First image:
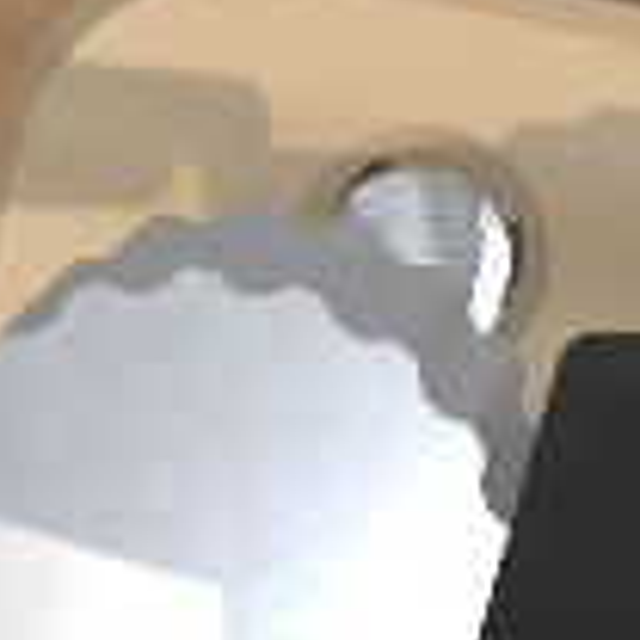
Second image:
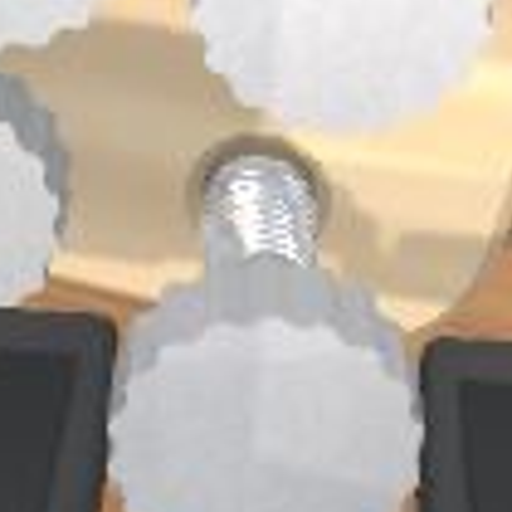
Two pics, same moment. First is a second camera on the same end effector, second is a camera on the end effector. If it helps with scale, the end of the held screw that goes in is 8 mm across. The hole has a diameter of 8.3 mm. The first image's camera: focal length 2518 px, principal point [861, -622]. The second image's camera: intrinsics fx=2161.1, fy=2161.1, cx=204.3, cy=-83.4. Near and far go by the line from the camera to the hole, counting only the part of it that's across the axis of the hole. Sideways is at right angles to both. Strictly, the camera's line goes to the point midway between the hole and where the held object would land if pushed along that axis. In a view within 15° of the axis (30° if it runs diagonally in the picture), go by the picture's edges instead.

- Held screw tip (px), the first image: [417, 260]
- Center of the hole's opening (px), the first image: [419, 256]
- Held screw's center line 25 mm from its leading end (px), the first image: [239, 532]
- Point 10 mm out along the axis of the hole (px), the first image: [374, 347]
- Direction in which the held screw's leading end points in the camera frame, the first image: [0.04, 0.01, 1.00]
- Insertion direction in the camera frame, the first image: [-0.01, 0.01, 1.00]
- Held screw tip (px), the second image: [258, 201]
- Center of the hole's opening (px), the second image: [258, 199]
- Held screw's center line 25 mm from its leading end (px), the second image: [264, 408]
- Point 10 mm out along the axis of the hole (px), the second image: [252, 273]
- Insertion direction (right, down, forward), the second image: [0.06, -0.39, 0.92]
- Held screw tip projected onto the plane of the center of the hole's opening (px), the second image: [258, 198]
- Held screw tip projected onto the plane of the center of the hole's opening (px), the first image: [419, 257]

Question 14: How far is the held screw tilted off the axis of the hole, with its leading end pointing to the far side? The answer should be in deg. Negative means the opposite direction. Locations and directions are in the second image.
0

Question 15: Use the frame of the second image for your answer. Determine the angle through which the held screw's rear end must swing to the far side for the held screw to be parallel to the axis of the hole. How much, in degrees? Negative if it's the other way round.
0

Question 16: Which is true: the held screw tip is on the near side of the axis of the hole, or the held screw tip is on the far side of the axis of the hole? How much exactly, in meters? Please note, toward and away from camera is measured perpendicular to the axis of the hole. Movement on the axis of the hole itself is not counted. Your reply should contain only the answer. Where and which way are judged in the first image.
0.000 m
